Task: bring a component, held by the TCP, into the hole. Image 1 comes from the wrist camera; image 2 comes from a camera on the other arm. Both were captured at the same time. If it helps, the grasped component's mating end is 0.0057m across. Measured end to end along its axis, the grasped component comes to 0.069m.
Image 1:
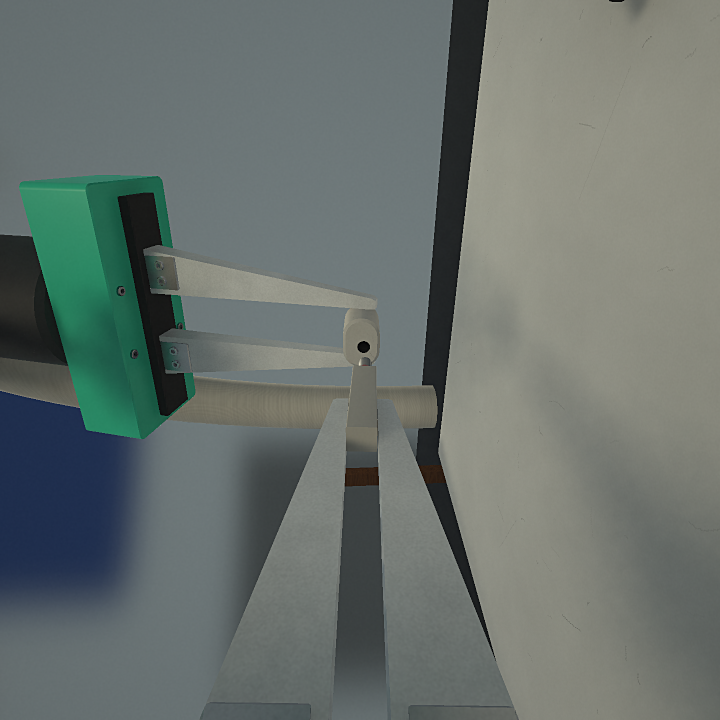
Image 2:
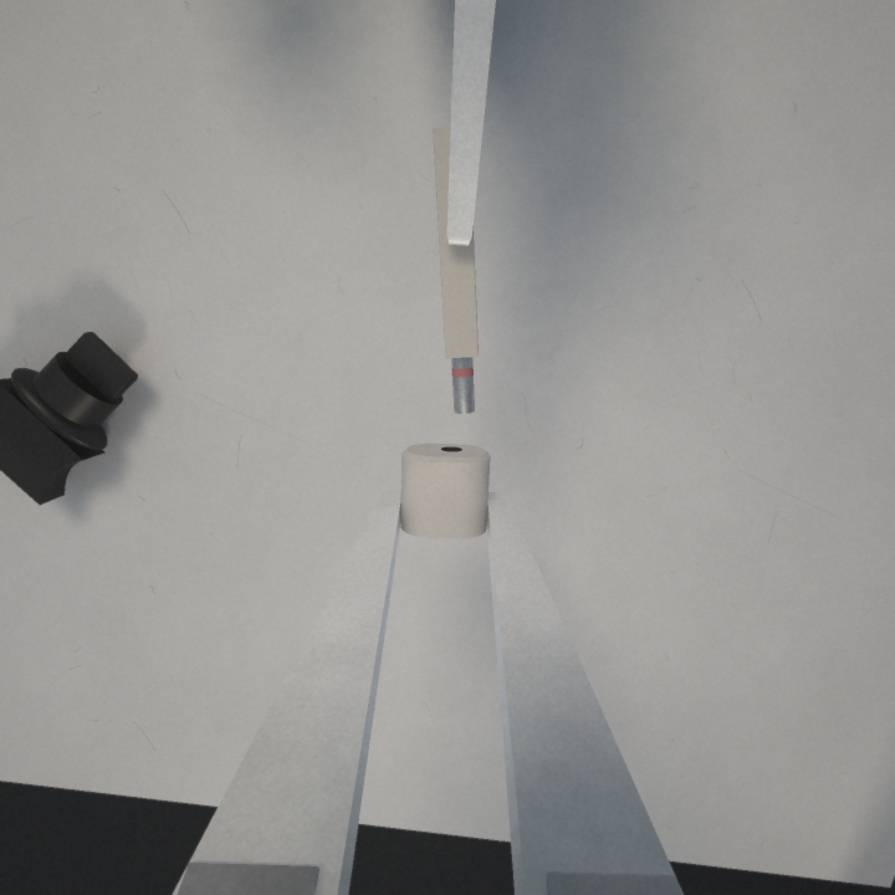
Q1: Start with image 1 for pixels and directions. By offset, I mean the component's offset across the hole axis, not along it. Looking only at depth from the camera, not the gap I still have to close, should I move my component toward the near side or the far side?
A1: Toward the near side.
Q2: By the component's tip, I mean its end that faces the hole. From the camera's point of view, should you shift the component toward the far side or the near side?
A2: The near side
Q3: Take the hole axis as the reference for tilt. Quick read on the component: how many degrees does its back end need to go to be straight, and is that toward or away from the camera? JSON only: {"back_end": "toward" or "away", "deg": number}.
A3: {"back_end": "away", "deg": 5}
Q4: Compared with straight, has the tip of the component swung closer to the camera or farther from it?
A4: farther
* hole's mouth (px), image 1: (363, 347)
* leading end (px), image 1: (365, 362)
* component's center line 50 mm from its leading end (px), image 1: (362, 412)
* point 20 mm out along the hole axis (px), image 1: (363, 365)
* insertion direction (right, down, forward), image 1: [0.01, -0.42, 0.91]
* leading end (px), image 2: (464, 411)
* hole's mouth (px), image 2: (451, 449)
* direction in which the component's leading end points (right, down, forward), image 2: [0.06, 0.97, 0.26]
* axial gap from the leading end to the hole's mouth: 10.4 mm
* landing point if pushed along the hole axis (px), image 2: (463, 449)
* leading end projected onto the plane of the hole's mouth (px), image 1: (365, 353)
